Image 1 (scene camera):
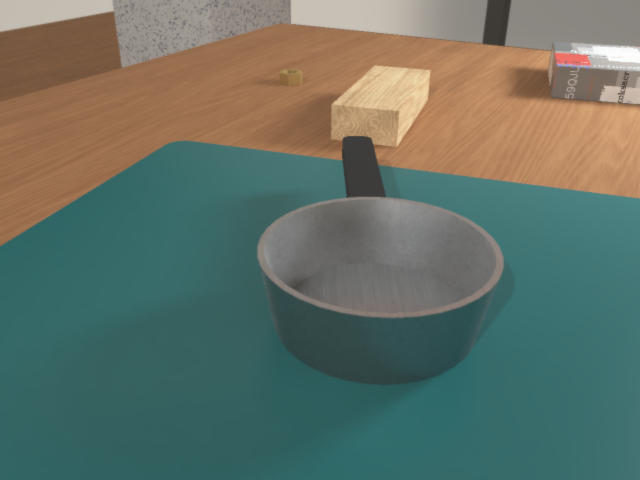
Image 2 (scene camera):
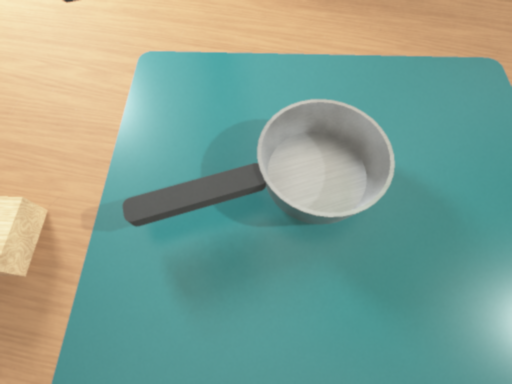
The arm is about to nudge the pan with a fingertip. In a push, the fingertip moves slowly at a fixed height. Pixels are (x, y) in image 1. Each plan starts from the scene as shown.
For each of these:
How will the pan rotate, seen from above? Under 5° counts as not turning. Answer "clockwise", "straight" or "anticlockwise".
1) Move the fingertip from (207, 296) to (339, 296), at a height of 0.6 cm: straight
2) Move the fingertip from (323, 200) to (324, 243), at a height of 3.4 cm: anticlockwise
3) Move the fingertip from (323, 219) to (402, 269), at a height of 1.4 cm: clockwise
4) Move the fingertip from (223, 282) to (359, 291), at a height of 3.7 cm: anticlockwise
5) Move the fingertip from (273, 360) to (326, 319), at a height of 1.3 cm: straight
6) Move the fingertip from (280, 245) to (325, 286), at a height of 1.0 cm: anticlockwise
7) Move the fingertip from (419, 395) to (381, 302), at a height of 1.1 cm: straight
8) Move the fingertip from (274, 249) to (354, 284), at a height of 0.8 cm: straight
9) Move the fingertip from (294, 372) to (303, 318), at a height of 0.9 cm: clockwise
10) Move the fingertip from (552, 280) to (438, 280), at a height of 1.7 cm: straight
